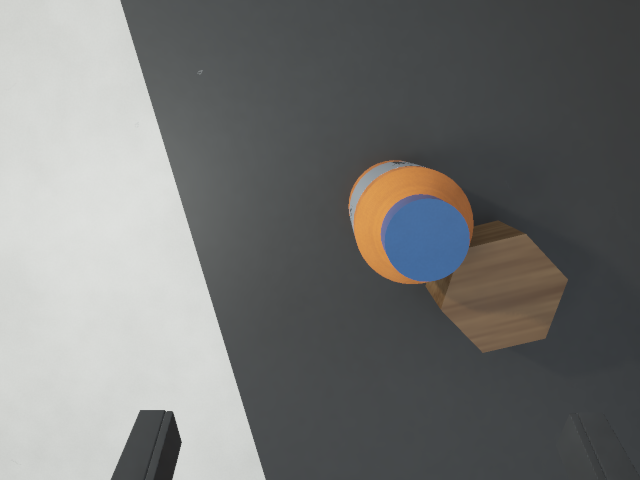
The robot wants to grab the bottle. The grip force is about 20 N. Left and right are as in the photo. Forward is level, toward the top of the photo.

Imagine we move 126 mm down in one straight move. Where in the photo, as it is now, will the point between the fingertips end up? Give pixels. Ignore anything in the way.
(350, 289)

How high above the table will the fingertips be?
15 mm

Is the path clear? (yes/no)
no

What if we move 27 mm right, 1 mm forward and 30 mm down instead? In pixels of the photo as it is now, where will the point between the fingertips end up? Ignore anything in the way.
(449, 373)

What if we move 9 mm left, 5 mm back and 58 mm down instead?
(332, 353)
